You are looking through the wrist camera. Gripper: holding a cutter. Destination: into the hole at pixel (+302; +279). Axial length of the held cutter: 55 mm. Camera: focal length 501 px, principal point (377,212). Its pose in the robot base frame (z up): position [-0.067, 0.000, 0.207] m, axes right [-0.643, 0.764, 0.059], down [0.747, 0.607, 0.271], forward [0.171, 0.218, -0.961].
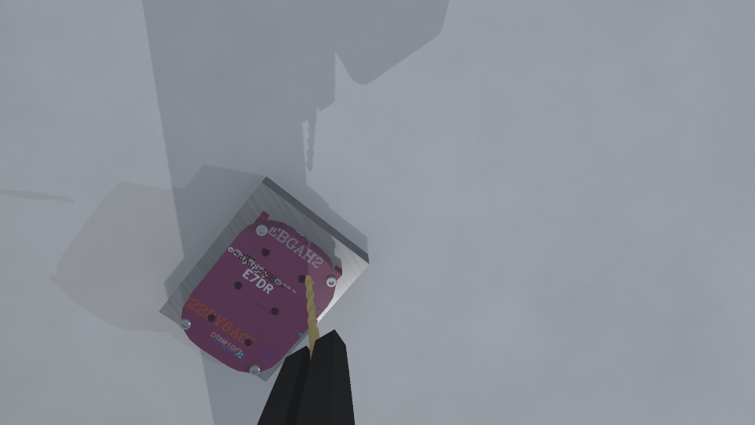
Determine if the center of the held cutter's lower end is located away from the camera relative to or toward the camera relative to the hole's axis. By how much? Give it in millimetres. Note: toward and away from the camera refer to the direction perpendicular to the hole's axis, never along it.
8.7 mm toward

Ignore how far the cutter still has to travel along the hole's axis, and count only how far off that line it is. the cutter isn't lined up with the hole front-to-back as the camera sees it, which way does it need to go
back, away from the camera

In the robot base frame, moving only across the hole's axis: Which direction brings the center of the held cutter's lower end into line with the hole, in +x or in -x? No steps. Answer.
+x

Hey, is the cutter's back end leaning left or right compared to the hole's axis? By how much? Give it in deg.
8° right

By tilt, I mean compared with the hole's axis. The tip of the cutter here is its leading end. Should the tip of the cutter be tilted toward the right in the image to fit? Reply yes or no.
yes

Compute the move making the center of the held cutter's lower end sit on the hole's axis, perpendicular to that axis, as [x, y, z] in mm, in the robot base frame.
[8.9, 1.9, 0.0]

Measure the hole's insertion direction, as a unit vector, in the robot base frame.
[0.00, 0.00, -1.00]

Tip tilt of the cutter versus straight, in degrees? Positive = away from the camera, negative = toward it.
-5°

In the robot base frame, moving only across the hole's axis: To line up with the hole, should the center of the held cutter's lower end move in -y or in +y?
+y

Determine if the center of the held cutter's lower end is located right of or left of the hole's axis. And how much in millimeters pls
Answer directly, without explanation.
2.4 mm right

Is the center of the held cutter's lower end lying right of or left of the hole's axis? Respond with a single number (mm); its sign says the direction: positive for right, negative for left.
2.4

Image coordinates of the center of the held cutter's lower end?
(309,278)

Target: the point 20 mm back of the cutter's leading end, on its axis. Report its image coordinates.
(311,310)

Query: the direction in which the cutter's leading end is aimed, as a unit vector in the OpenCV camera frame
[-0.17, -0.38, 0.91]

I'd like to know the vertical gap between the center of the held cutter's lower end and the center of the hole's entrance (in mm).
18.0

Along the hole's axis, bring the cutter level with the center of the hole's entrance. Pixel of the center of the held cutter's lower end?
(312,259)

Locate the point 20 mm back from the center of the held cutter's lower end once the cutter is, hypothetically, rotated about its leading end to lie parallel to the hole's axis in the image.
(304,303)
